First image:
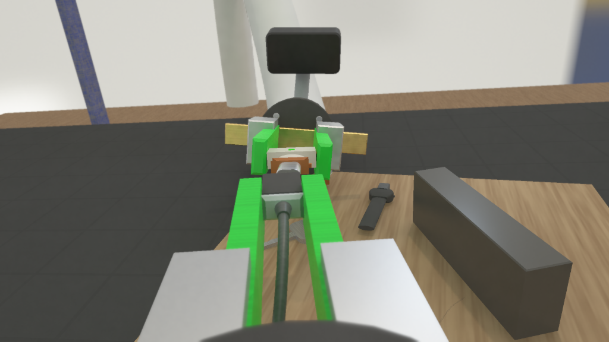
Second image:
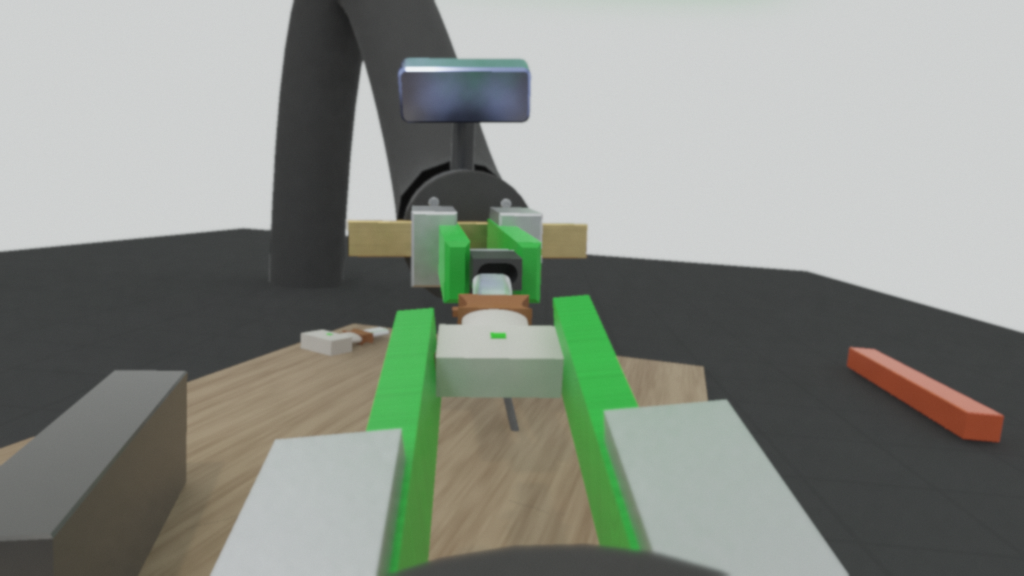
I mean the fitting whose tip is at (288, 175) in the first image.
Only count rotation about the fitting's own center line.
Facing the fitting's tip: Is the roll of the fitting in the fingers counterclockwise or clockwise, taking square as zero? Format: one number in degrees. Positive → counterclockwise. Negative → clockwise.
6

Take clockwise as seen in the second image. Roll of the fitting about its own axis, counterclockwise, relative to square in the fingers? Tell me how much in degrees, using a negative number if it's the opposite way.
-6
